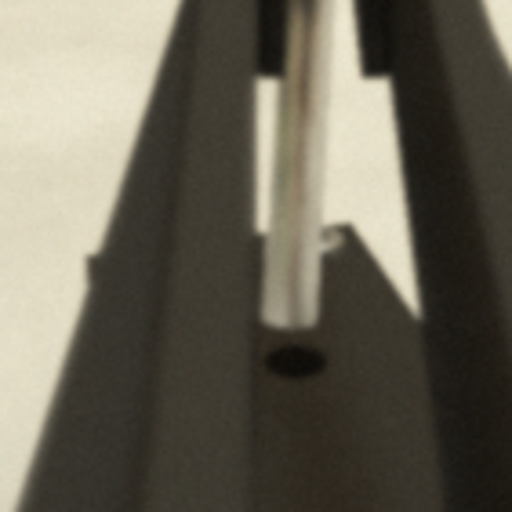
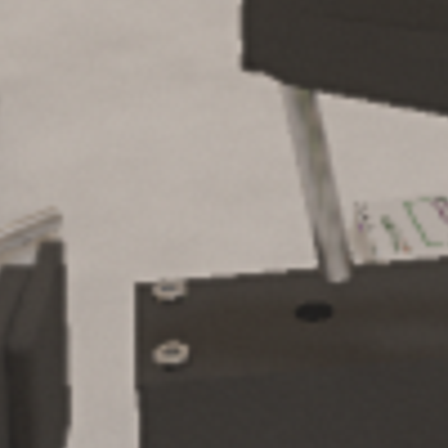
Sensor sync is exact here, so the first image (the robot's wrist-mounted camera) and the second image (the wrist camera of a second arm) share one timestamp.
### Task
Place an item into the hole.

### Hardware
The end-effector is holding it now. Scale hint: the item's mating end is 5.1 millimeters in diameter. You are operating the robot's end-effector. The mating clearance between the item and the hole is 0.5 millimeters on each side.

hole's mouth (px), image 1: (295, 361)
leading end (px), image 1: (288, 320)
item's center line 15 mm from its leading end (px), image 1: (298, 161)
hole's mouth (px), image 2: (313, 311)
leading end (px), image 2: (338, 276)
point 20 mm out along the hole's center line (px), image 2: (307, 190)
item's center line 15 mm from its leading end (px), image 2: (318, 182)
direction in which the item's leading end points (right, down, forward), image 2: [0.22, 0.89, 0.39]
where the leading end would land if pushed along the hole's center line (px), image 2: (339, 315)
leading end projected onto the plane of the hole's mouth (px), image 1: (288, 384)

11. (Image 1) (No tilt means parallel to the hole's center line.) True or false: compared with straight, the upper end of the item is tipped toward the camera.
False

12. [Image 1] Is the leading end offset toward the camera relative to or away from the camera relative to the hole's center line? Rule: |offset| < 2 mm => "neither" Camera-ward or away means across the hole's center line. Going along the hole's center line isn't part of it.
toward

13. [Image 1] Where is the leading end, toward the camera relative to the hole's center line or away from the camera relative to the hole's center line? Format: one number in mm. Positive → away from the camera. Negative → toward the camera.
-4.0

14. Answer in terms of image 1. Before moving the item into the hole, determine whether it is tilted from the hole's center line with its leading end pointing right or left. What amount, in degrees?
3.4° left

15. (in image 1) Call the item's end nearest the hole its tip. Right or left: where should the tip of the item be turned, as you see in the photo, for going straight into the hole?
right
